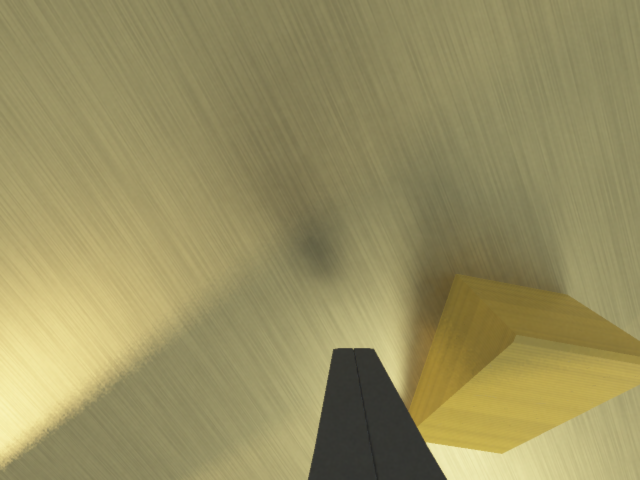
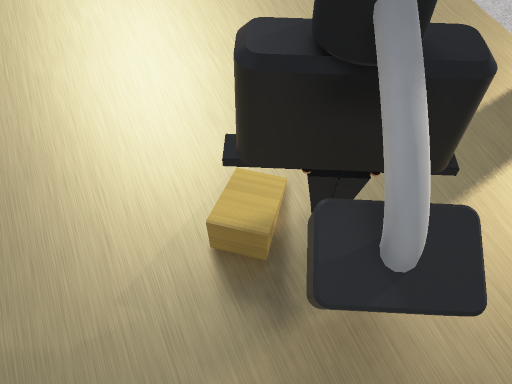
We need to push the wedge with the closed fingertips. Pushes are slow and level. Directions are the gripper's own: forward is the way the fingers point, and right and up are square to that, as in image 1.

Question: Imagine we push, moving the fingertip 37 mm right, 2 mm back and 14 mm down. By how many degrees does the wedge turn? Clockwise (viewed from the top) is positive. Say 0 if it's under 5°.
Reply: -14
